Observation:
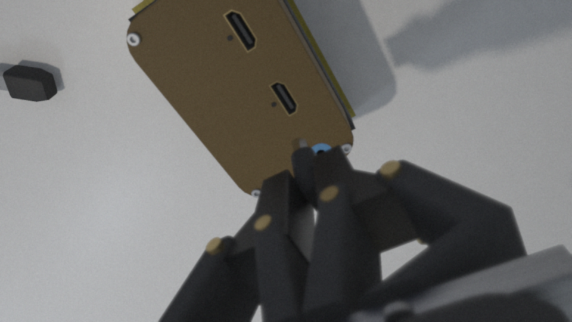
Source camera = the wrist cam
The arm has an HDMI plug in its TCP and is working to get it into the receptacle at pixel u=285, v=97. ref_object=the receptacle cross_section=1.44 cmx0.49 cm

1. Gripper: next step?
Swing the HDMI plug's tail end 3° left, pivoting on its tip. Shift the HDMI plug 5 mm left and 12 mm toward the camera. Then slide it straight in.

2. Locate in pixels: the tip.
[306, 152]

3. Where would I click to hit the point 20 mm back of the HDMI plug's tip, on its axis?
[314, 185]

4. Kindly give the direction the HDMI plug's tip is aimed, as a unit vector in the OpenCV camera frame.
[-0.08, -0.53, 0.84]

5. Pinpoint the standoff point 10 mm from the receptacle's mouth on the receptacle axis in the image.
[286, 108]

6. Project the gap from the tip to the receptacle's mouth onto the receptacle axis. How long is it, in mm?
23 mm

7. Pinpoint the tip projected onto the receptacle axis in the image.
[287, 124]

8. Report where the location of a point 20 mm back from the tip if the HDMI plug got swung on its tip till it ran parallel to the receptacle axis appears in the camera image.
[311, 185]

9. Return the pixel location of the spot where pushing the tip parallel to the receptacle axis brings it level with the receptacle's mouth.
[302, 123]

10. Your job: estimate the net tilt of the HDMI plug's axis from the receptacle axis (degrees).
3°

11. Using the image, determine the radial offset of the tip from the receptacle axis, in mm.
13 mm
